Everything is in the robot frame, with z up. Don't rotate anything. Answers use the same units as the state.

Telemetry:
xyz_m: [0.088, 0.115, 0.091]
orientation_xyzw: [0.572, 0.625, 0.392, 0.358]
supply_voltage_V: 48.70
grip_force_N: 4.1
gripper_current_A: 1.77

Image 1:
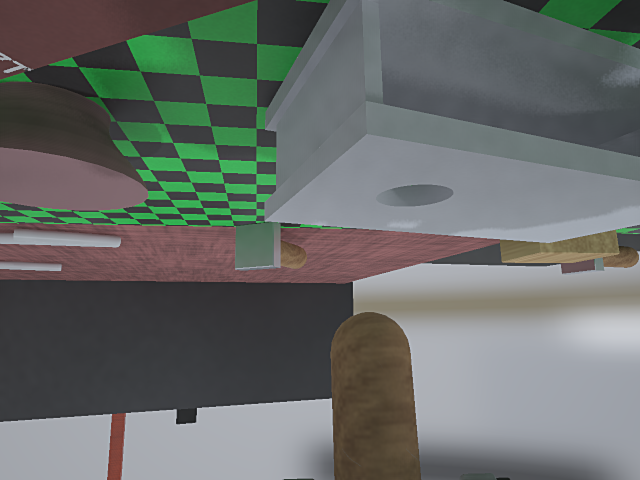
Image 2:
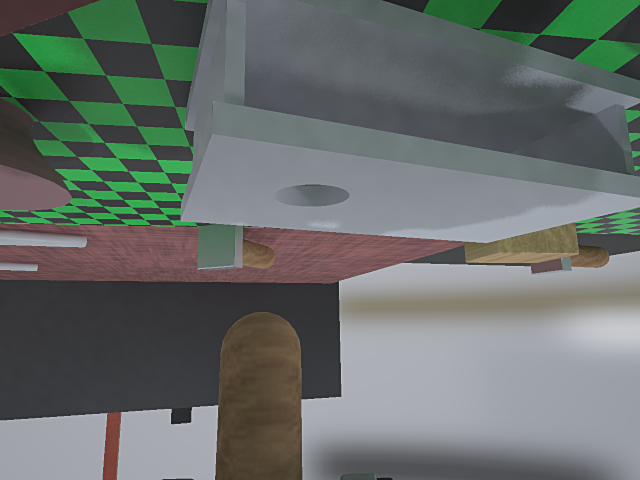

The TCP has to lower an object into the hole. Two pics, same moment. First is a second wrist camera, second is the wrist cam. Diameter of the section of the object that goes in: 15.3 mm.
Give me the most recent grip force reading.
4.1 N

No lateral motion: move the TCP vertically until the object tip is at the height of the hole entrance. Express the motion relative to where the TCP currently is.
[0.000, 0.000, -0.023]

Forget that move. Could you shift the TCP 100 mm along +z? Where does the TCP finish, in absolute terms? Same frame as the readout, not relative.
[0.088, 0.115, 0.191]
